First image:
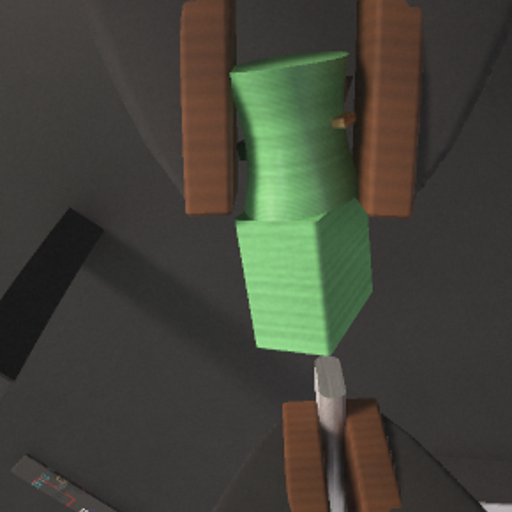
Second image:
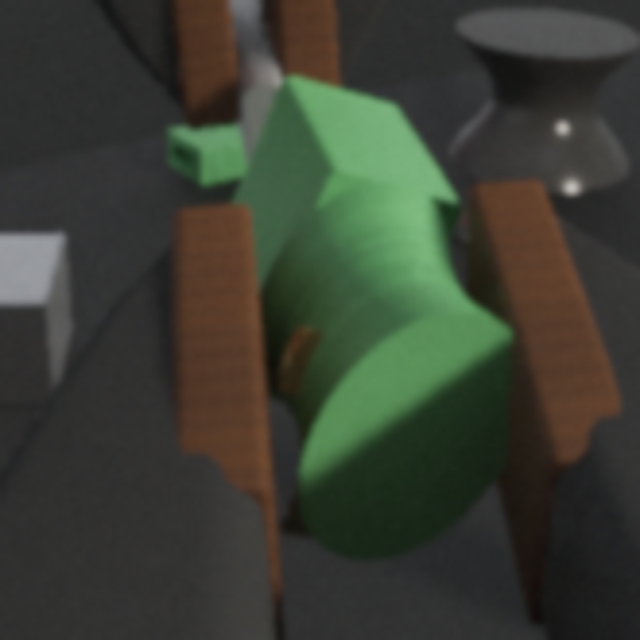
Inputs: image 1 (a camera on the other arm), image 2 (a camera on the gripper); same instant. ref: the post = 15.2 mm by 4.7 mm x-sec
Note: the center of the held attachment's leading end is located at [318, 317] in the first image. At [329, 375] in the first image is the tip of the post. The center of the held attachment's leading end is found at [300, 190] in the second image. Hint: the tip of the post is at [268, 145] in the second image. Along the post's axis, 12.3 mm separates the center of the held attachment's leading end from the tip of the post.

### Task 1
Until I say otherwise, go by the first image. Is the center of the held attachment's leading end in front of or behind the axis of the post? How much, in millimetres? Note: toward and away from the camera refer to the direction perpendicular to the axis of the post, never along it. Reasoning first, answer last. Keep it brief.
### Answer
The first image: leading end at [318, 317], post at [329, 375]
The second image: leading end at [300, 190], post at [268, 145]
Let g be the gap along the axis, d the offset away from the first image's camera, and s the offset to the right in the first image
s ≈ -1.8 mm
In the first image it looks 9.9 mm out along the axis: 0.86 g + 0.51 d = 9.9
In the second image it looks 5.3 mm out along the axis: 0.49 g + 0.85 d - 0.18 s = 5.3
Solving: g = 12.2 mm, d = -1.2 mm
=> In front, 1.2 mm

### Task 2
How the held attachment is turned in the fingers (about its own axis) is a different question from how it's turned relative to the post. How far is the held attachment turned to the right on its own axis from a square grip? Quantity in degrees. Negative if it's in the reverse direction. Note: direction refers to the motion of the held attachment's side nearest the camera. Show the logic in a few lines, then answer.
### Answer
Across its leading end, its midline runs from [283, 314] to [354, 321]
Square in the fingers, that would run from [280, 321] to [355, 313]
So it's rolled about 25° to the left
=> -25

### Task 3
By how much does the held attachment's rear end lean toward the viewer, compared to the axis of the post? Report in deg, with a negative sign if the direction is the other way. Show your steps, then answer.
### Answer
If it were straight, the held attachment would be seen about 65° from end-on
It's seen about 62° from end-on
Its rear end leans 65 - 62 = 3° toward the viewer, so its leading end points away from the viewer
=> 3

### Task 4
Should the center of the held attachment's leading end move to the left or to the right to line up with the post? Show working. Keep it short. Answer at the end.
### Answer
Leading end at [318, 317], post at [329, 375]
Gap along the axis ≈ 12.3 mm
Pushed straight on, it lands at [319, 379]
Its miss has a component of 10.2 px to the left
Scale that way ≈ 5.57 px/mm
Offset = 10.2 / 5.57 = 1.8 mm
=> Right

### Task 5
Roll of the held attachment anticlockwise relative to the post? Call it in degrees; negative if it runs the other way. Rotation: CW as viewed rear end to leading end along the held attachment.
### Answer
-25

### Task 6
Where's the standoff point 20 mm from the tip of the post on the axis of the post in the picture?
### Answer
[328, 272]

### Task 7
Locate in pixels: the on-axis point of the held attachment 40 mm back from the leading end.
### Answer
[289, 78]

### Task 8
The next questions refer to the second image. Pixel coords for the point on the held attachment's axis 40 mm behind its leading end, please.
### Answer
[404, 422]

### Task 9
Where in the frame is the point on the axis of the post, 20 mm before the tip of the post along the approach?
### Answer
[292, 242]

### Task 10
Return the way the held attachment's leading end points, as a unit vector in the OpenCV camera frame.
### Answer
[-0.16, -0.52, 0.84]

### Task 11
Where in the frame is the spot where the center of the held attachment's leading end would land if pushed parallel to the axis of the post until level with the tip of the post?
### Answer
[285, 134]
